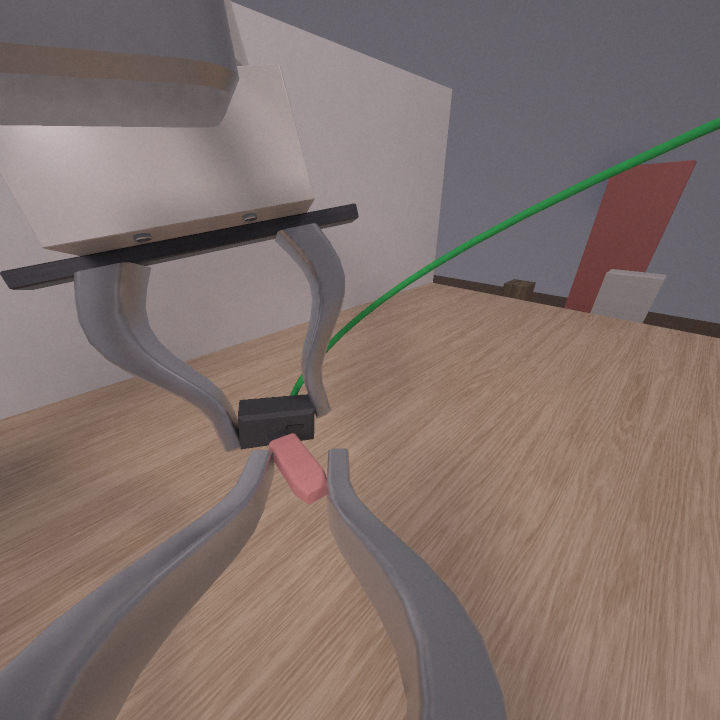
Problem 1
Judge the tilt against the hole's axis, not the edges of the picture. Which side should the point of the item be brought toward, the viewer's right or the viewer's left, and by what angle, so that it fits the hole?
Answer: The viewer's right, 18.2°

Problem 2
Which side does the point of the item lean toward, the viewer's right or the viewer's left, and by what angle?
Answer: The viewer's left, 18.2°

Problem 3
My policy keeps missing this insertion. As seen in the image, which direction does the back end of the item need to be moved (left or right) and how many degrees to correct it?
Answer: Left, 18.2 degrees

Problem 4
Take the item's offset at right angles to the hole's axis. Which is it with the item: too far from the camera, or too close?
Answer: Too close to the camera, 2 mm.

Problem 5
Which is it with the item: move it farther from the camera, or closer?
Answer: Move it farther from the camera, 2 mm.

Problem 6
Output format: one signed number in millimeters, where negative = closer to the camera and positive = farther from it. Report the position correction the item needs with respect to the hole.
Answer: 2

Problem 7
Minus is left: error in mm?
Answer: -9 mm

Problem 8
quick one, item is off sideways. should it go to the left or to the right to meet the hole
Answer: to the right

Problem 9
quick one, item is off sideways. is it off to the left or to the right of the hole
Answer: to the left

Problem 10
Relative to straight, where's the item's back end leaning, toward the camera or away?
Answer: It's leaning away from the camera.
